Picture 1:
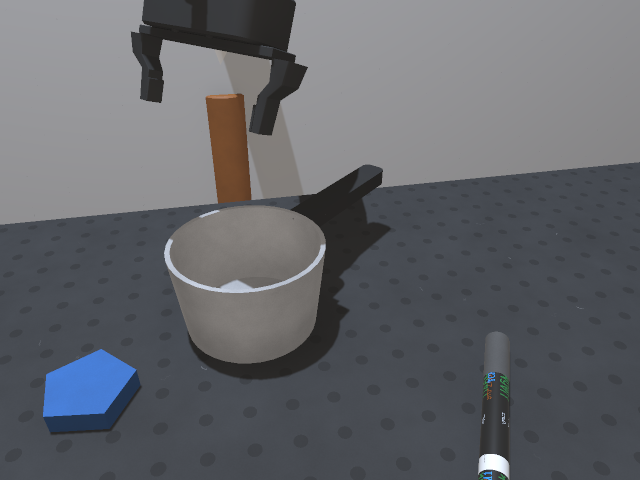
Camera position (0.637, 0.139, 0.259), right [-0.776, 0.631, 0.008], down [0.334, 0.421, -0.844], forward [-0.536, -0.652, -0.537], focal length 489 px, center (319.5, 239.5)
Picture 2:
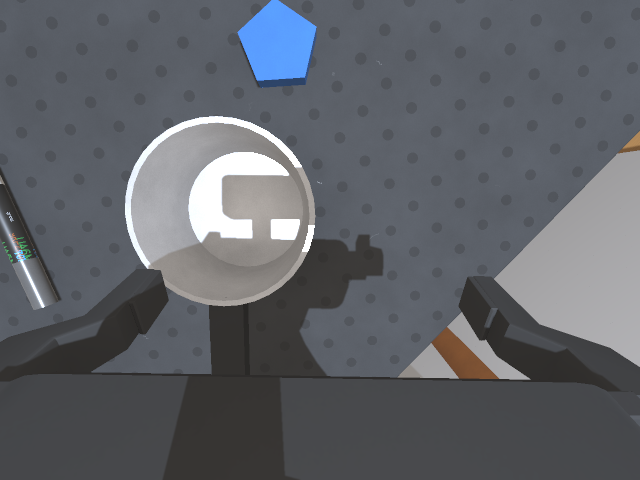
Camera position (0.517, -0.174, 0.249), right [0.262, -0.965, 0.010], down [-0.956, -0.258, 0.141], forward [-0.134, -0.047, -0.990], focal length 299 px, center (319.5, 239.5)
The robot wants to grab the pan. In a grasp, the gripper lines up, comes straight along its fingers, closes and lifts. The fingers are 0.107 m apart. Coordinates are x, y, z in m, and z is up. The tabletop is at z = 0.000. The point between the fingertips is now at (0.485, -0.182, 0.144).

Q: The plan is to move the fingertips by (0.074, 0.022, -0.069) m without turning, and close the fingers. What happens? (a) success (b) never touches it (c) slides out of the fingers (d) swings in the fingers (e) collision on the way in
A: b

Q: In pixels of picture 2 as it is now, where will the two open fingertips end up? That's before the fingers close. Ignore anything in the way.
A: (214, 112) and (407, 118)

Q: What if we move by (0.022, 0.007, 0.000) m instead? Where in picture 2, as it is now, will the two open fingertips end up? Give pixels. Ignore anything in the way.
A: (158, 221) and (464, 228)

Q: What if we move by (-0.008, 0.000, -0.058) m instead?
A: (214, 268) and (407, 272)

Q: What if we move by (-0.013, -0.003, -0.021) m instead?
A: (189, 301) and (435, 306)

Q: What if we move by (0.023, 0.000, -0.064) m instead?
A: (230, 214) and (420, 218)

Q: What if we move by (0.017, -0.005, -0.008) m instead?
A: (197, 240) and (478, 246)

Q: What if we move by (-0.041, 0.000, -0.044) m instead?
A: (192, 334) and (397, 337)

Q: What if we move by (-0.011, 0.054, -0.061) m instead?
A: (121, 247) and (313, 251)
